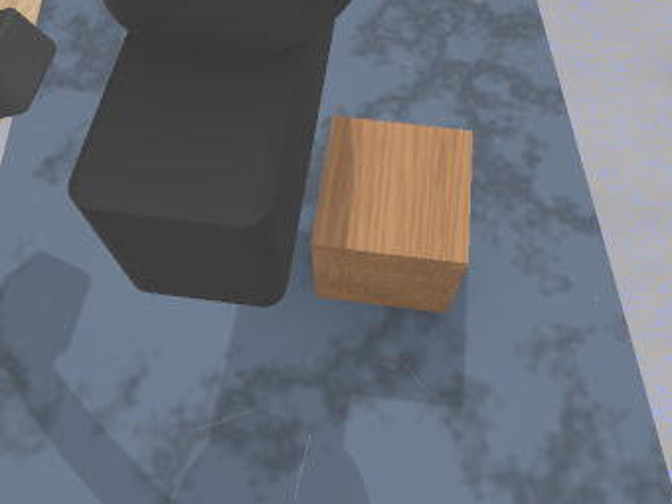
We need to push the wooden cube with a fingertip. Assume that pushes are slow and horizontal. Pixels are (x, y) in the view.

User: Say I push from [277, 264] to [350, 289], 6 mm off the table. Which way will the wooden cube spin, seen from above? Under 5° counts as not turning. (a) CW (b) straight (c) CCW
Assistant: c
